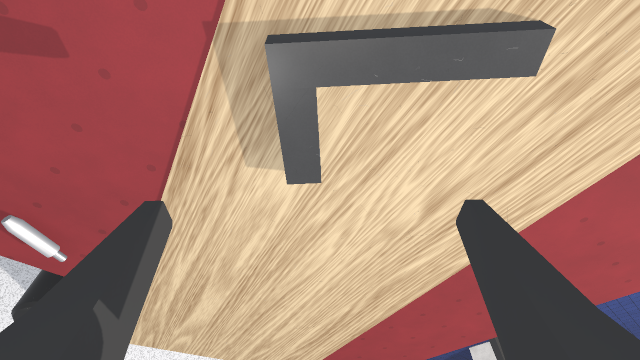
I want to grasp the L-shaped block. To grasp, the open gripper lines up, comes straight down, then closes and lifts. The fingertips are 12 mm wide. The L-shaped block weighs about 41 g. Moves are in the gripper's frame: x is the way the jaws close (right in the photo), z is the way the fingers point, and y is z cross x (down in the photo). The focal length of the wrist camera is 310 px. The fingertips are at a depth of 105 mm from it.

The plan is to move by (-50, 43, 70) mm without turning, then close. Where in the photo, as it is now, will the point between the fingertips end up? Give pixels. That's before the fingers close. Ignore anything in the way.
(231, 173)

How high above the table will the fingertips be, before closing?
7 mm

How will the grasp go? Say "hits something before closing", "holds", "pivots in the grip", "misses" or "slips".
hits something before closing

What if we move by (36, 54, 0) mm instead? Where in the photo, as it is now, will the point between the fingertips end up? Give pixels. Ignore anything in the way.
(395, 290)

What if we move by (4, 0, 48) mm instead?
(322, 132)

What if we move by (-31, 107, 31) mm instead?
(267, 289)

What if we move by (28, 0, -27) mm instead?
(415, 281)
